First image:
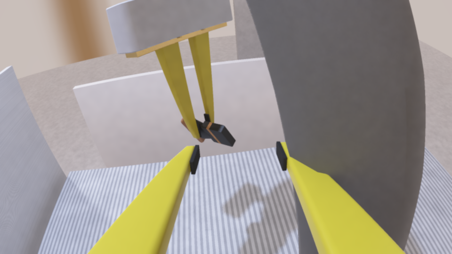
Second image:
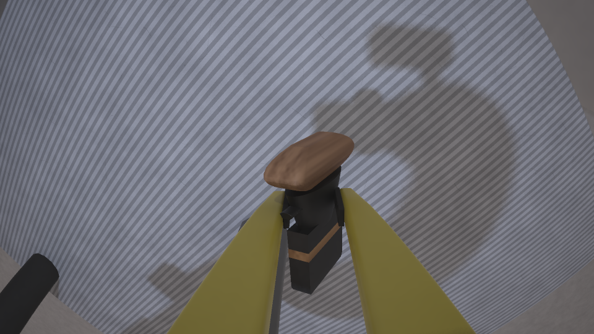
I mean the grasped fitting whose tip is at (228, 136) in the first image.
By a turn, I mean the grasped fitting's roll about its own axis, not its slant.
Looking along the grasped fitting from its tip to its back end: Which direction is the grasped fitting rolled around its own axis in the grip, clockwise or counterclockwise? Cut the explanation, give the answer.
Counterclockwise

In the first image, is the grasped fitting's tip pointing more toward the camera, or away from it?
Toward

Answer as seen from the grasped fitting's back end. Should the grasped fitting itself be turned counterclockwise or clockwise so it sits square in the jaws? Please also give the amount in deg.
Counterclockwise, 28°

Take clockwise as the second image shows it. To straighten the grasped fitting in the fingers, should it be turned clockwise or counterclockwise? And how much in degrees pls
Counterclockwise, 28°

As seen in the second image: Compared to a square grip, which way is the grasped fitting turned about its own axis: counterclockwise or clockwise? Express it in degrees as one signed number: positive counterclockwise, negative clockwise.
-28
